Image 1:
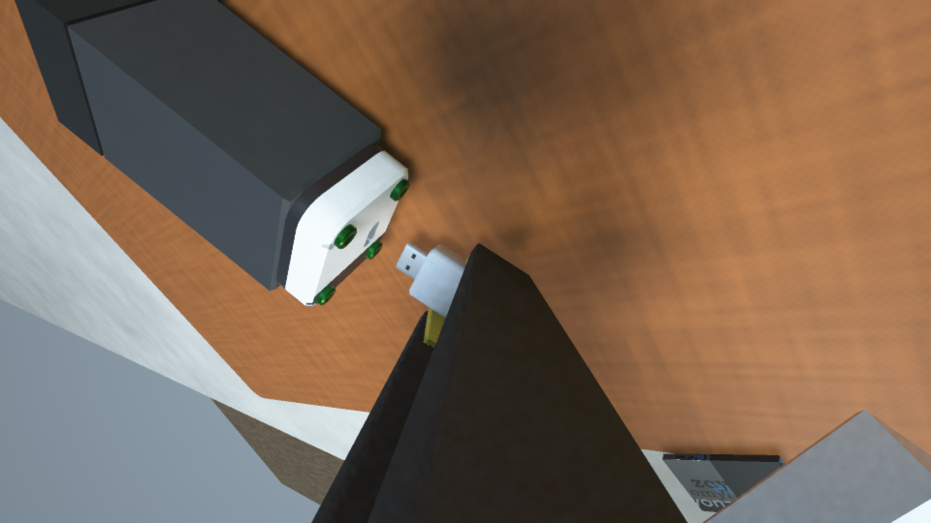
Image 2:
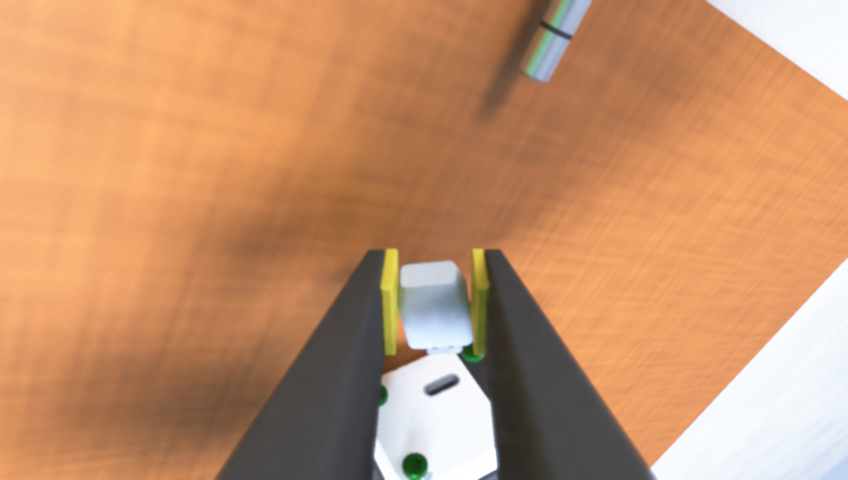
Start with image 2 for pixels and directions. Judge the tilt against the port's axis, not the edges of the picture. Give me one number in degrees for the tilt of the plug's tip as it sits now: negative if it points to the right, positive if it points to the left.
-7.4°

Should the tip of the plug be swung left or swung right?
It should be swung left.

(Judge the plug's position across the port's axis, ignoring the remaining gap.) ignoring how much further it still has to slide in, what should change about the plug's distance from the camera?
make it closer

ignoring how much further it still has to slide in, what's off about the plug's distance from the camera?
it's too far

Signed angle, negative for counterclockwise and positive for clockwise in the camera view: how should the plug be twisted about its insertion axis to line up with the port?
-28.7°

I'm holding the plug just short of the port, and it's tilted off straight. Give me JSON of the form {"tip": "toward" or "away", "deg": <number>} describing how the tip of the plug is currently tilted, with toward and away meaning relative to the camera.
{"tip": "away", "deg": 4.2}

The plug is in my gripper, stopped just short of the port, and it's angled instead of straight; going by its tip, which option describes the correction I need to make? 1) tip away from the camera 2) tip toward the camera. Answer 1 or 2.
2

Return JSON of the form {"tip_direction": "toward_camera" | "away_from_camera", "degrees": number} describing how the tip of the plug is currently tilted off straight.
{"tip_direction": "away_from_camera", "degrees": 4.2}
